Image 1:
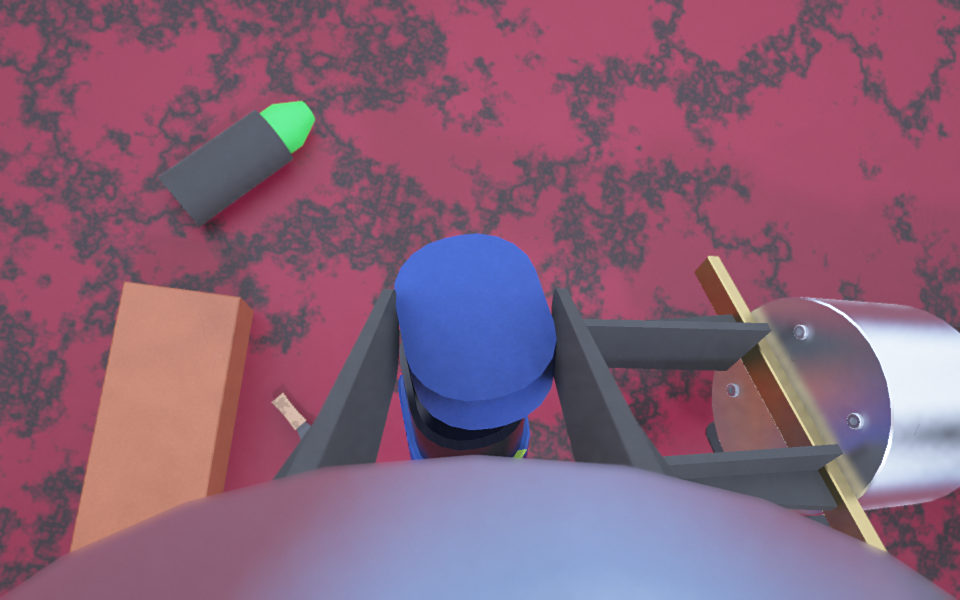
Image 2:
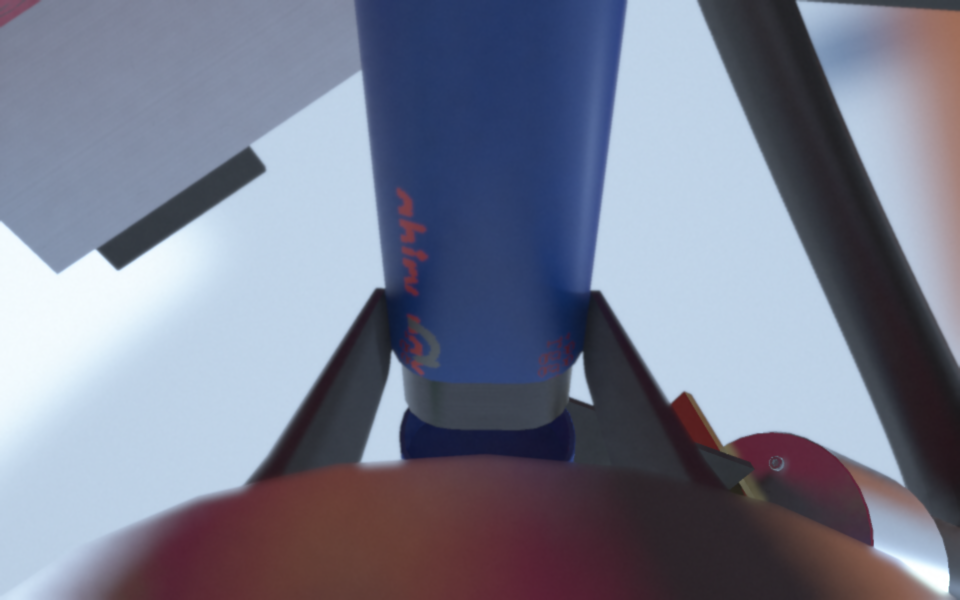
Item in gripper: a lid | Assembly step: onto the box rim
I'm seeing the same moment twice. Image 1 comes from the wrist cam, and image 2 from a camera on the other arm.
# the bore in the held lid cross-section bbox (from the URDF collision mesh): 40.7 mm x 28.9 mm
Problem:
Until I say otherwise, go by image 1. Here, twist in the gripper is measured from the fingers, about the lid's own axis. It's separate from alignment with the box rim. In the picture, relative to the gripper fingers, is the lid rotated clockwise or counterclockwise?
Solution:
It's rotated counterclockwise.
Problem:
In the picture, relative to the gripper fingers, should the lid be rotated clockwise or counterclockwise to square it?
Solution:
It should be rotated clockwise.
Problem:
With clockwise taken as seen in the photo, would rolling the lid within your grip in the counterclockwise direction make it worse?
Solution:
Yes
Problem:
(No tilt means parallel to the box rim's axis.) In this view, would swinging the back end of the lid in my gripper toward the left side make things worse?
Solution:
Yes
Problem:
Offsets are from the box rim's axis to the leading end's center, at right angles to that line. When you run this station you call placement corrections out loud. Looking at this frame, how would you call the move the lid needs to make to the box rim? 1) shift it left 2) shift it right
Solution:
1
